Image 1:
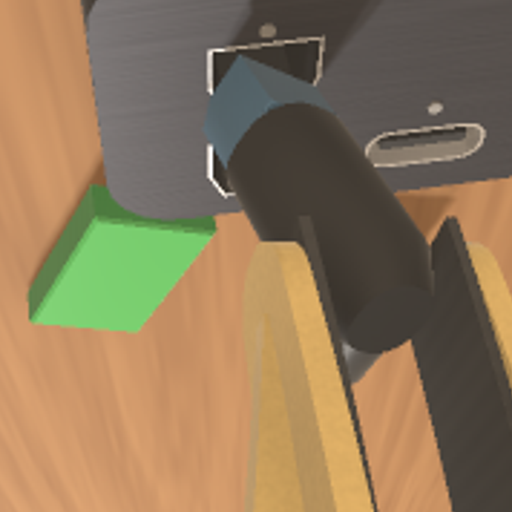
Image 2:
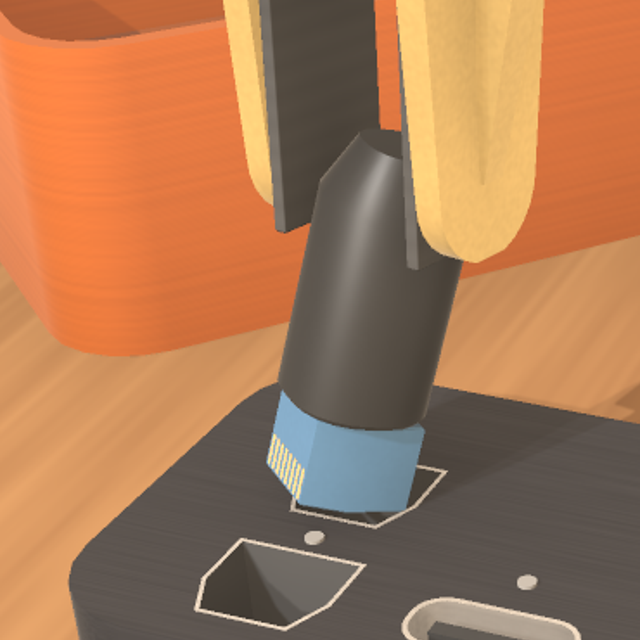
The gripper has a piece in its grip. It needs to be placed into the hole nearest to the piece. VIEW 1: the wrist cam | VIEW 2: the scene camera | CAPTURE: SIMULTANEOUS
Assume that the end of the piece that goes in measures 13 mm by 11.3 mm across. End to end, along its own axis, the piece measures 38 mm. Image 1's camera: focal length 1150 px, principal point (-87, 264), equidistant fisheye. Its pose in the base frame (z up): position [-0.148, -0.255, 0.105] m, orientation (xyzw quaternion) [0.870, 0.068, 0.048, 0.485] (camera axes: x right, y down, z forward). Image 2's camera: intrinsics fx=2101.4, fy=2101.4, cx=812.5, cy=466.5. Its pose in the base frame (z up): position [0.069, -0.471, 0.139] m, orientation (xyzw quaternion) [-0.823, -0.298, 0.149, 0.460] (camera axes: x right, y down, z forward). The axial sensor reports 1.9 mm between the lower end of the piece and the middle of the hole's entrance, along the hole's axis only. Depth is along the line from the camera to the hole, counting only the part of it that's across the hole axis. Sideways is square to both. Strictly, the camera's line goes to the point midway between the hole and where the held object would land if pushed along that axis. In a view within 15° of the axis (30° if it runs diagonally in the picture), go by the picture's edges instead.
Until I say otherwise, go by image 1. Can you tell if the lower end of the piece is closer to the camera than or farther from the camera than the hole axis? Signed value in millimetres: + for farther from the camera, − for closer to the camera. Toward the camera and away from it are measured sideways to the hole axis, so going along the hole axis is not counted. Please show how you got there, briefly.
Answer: Image 1: tip at (253, 104), hole at (265, 77)
Image 2: tip at (331, 484), hole at (361, 488)
Let g be the gap along the axis, d the offset away from image 1's camera, and s the offset to the right in image 1
s ≈ -2.3 mm
In image 1 it looks 3.0 mm out along the axis: 0.78 g + 0.62 d + 0.01 s = 3.0
In image 2 it looks 0.8 mm out along the axis: 0.84 g - 0.5 d - 0.18 s = 0.8
Solving: g = 1.9 mm, d = 2.5 mm
Answer: 2.5
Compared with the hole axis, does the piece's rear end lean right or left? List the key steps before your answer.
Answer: Tip at (253, 104)
30 mm back along its center line: (357, 266)
If it were straight, that would be at (300, 315)
The difference has a component of 65.0 px right
At about 9.02 px/mm, that's 65.0 / 9.02 = 7.2 mm
Its rear end leans asin(7.2 / 30) = 14° that way, so its tip points left
Answer: Right
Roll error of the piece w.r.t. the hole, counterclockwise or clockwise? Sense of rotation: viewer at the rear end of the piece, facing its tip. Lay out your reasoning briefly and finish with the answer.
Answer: Across its tip, its midline runs from (229, 138) to (277, 69)
Matched to the hole, that would run from (254, 138) to (251, 68)
So it's rolled about 39° clockwise
Answer: Clockwise
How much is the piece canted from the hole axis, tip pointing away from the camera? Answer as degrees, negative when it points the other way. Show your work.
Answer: If it were straight, the piece would be seen about 53° from end-on
It's seen about 43° from end-on
Its rear end leans 53 - 43 = 10° closer to the camera, so its tip points farther from the camera
Answer: 10
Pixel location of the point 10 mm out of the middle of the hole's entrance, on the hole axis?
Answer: (281, 140)
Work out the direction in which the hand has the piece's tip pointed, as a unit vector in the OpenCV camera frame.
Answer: [-0.17, -0.67, 0.72]
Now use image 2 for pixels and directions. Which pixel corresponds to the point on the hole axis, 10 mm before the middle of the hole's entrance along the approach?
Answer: (352, 409)
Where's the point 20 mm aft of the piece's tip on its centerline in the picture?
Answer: (370, 313)
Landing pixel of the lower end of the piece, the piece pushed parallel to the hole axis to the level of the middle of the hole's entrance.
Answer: (333, 499)
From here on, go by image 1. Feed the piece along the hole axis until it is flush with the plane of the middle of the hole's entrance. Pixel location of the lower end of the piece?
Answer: (250, 93)
